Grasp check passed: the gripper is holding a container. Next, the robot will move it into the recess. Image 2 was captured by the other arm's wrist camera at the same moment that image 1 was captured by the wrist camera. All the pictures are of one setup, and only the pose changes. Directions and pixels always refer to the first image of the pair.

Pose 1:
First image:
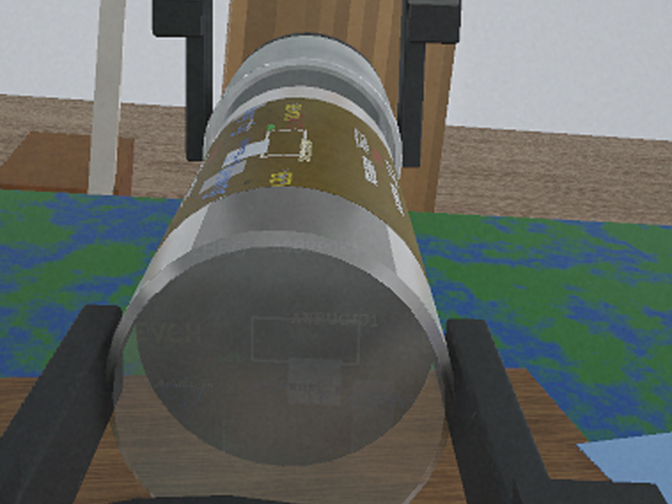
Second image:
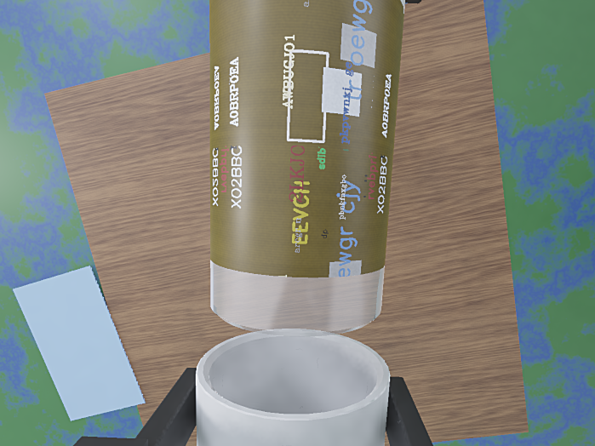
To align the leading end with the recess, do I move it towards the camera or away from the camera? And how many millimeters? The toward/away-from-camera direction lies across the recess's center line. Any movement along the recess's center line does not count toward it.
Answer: 0.0 mm
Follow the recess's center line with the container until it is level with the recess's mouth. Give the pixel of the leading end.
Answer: [302, 156]
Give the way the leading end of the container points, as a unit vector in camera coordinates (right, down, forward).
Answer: [0.04, -0.16, 0.99]

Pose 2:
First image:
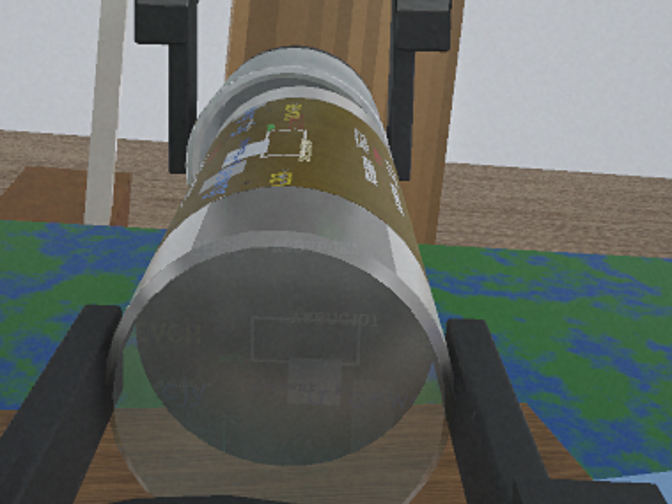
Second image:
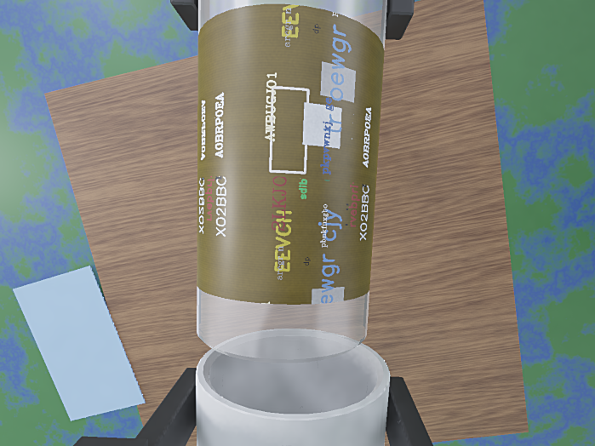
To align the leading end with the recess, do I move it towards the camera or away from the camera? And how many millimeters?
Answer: Away, 1.3 mm
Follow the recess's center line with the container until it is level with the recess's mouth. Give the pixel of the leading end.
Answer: [301, 166]
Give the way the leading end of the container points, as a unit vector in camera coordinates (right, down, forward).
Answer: [0.04, -0.16, 0.99]

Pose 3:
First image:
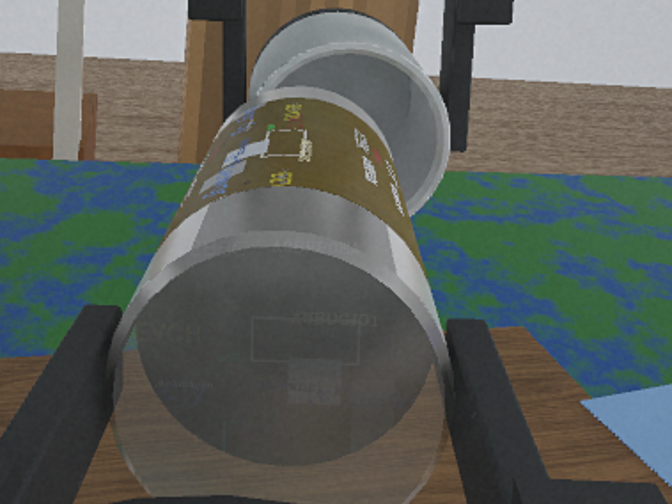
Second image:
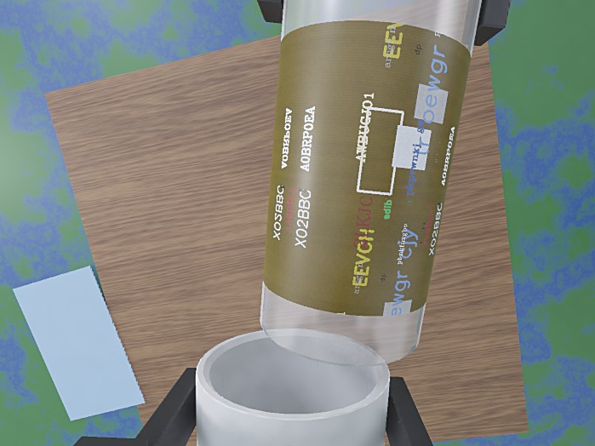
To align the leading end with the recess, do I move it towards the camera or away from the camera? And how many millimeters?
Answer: Towards, 4.3 mm
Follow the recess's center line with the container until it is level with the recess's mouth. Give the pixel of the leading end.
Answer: [299, 163]
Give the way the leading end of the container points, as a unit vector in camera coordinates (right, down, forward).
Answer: [0.04, -0.16, 0.99]

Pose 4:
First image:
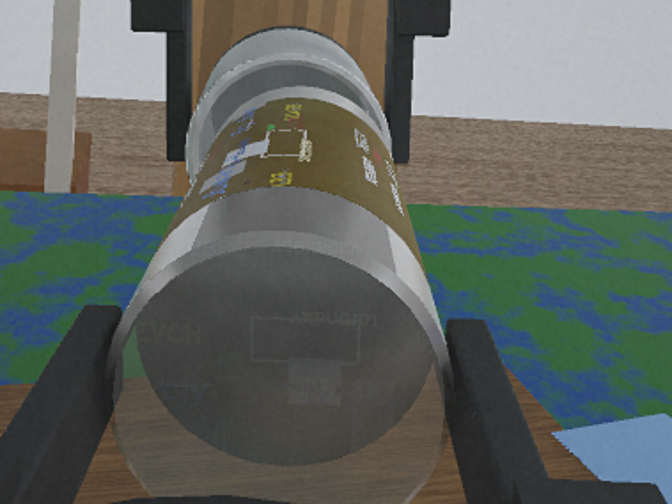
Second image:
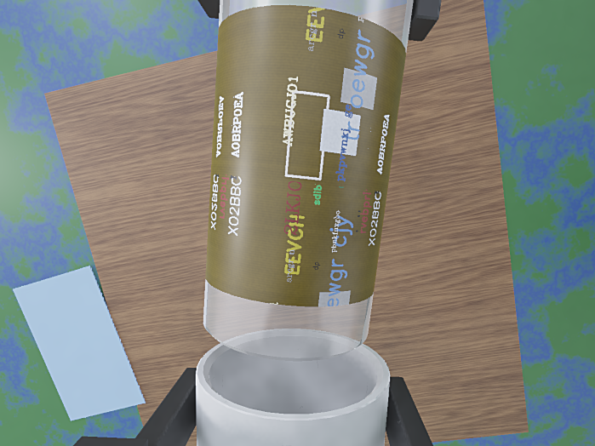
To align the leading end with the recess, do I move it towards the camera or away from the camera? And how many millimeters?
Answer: Towards, 3.4 mm
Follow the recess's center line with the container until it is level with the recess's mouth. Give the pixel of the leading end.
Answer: [299, 163]
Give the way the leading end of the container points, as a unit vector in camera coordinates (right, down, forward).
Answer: [0.04, -0.16, 0.99]

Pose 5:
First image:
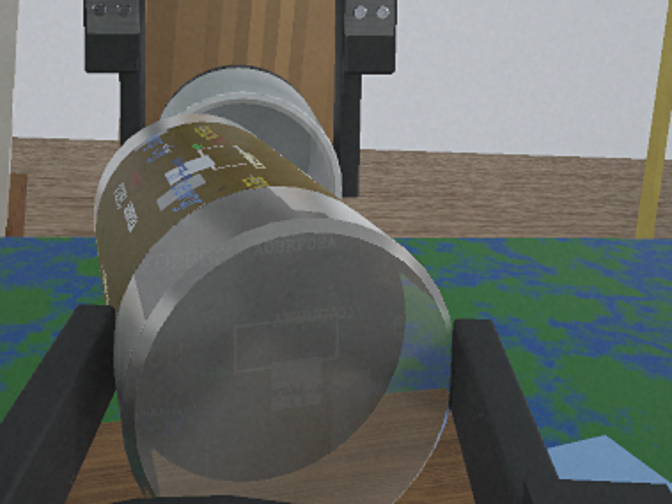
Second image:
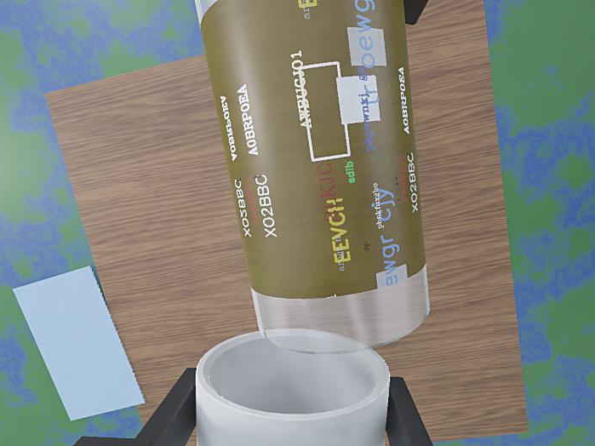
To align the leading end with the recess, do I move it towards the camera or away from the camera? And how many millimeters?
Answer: Away, 1.6 mm
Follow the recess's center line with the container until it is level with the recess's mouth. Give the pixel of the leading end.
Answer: [192, 188]
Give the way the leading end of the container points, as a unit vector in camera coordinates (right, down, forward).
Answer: [-0.29, -0.08, 0.95]
